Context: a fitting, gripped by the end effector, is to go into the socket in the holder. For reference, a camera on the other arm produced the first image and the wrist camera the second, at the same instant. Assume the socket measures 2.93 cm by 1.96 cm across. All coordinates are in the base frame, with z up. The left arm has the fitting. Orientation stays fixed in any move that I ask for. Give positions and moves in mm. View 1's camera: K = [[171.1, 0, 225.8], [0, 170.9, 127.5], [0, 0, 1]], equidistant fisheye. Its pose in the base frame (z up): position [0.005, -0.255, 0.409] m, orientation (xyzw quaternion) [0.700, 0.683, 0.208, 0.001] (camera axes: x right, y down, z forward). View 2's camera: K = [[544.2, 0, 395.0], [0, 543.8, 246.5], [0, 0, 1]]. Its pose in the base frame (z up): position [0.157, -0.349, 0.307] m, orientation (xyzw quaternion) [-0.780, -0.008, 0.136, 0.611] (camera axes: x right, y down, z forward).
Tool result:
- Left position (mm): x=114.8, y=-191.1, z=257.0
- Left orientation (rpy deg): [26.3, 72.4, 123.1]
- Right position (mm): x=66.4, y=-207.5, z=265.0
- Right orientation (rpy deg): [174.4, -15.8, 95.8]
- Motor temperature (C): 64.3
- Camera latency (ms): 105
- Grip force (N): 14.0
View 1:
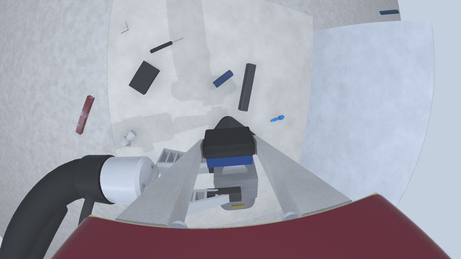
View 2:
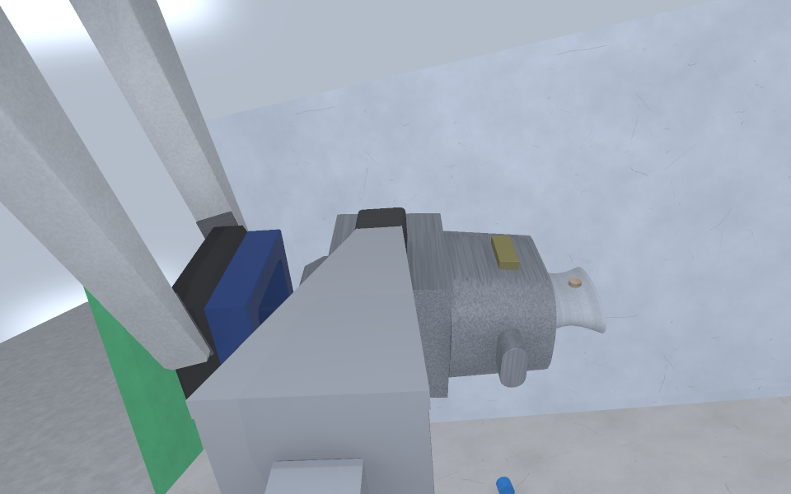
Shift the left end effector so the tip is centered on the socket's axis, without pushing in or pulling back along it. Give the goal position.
x=115.2, y=-195.2, z=255.9
